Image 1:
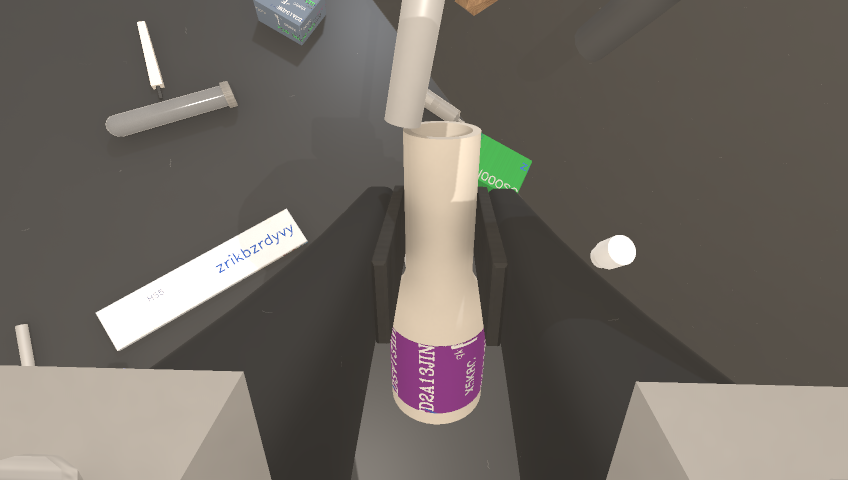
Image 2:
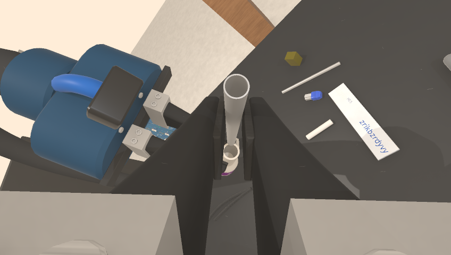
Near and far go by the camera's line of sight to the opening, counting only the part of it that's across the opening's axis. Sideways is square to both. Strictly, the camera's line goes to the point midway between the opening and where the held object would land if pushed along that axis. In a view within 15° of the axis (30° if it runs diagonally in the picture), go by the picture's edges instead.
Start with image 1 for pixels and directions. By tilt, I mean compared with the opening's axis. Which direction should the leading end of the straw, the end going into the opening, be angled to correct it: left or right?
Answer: right
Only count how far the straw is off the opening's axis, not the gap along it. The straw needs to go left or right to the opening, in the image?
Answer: Right
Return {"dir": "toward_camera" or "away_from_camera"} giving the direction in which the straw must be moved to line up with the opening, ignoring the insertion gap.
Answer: {"dir": "away_from_camera"}
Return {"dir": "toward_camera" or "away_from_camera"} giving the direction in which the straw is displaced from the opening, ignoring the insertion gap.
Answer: {"dir": "toward_camera"}
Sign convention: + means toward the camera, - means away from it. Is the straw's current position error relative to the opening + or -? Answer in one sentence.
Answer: The error is +.
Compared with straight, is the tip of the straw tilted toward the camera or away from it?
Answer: The tip is tilted 2° away from the camera.
